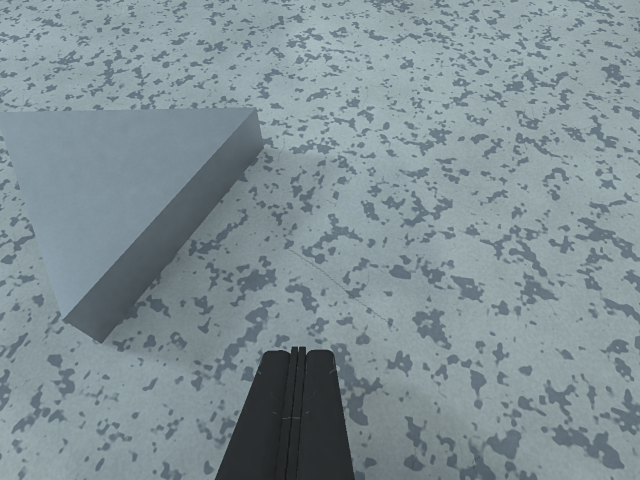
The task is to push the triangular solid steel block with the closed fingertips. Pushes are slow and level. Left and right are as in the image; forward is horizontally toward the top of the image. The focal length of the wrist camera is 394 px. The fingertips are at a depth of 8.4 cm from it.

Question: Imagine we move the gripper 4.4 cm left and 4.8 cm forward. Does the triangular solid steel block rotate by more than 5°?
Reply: No

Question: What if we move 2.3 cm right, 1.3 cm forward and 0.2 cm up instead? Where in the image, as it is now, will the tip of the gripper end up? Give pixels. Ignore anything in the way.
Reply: [401, 314]
